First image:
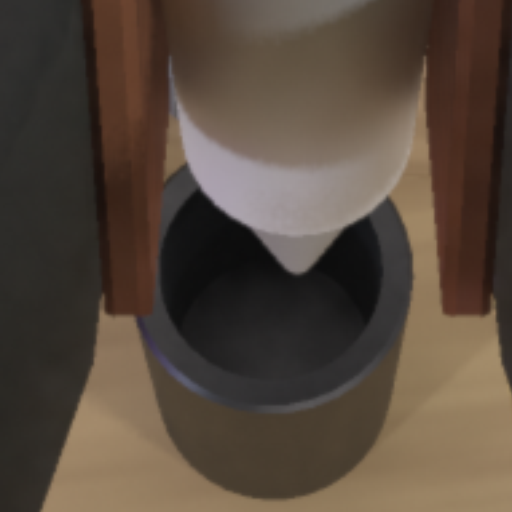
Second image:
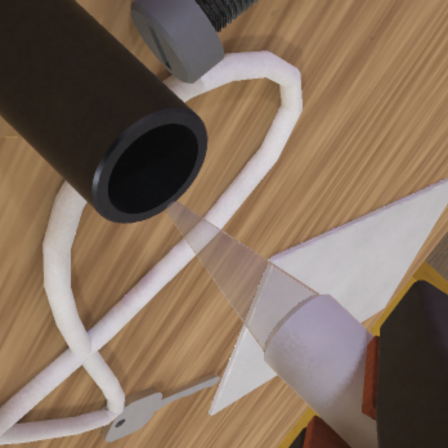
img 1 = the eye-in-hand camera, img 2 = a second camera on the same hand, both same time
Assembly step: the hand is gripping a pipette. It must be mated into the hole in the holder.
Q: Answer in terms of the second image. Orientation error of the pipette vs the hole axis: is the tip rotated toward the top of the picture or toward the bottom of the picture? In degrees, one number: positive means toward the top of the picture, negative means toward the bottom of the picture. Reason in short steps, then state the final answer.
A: Tip at [172, 207]
30 mm back along its center line: [329, 358]
If it were straight, that would be at [328, 359]
The difference has a component of 0.7 px toward the top of the picture
At about 7.84 px/mm, that's 0.7 / 7.84 = 0.1 mm
Its rear end leans asin(0.1 / 30) = 0° that way
So: 0

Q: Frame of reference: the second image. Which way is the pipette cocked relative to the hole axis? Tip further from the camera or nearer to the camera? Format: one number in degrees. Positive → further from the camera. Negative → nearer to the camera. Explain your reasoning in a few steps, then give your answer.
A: Tip at [172, 207]
30 mm back along its center line: [329, 358]
If it were straight, that would be at [328, 359]
The difference has a component of 0.1 px nearer to the camera
At about 1.92 px/mm, that's 0.1 / 1.92 = 0.1 mm
Its rear end leans asin(0.1 / 30) = 0° that way
So: 0
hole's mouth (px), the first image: [270, 267]
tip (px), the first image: [297, 256]
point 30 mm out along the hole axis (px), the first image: [266, 107]
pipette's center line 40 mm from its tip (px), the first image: [297, 4]
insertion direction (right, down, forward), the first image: [0.00, 0.47, 0.88]
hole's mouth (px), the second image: [154, 170]
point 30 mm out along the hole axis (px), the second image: [309, 319]
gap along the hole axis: 5.5 mm
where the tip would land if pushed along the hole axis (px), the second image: [145, 180]
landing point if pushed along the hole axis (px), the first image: [297, 280]
